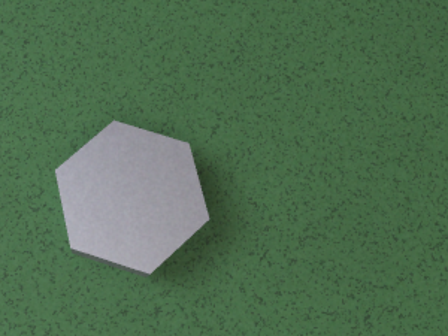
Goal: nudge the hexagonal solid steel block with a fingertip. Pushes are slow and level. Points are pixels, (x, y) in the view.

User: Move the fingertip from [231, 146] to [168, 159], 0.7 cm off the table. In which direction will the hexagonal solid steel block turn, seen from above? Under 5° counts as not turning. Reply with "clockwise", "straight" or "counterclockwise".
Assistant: counterclockwise
